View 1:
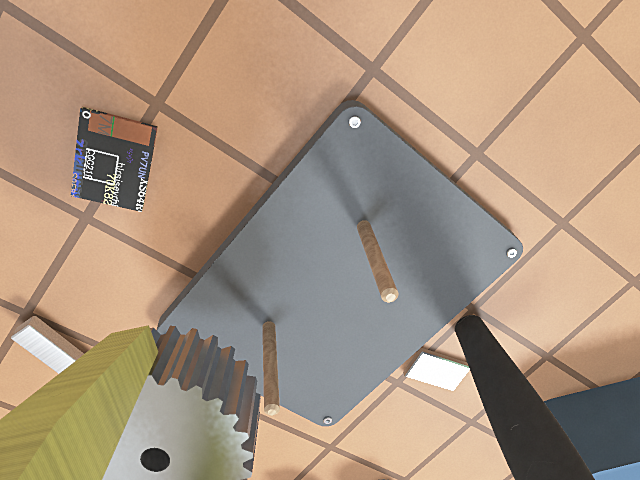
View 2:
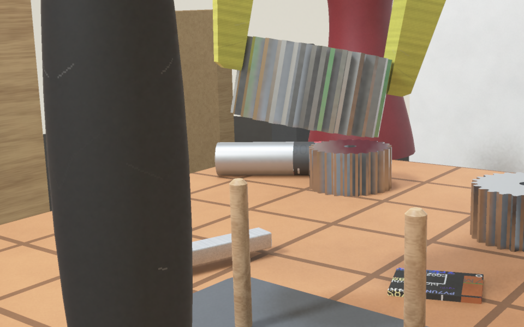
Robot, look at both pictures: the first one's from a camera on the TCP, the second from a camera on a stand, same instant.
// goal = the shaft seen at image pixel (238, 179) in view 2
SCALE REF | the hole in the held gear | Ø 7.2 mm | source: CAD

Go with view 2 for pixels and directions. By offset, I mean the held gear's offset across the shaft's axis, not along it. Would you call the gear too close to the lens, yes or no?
No

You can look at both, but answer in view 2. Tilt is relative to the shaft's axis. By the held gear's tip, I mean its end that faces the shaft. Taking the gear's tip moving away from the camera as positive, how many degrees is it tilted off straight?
-4.4°

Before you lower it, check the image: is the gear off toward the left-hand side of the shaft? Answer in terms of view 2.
No

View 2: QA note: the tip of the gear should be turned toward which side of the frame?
Right
